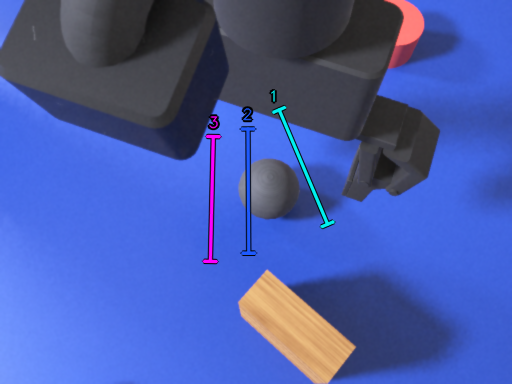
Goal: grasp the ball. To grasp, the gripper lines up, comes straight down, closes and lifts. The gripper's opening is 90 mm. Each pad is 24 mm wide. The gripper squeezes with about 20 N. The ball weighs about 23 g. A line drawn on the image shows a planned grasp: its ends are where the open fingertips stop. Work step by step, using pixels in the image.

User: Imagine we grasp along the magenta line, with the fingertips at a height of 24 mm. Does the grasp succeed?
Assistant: Open fingertips: (213, 136) and (210, 261)
Way in: clear.
Between the pads: nothing. They close 6 mm to the side of it.
Answer: No.
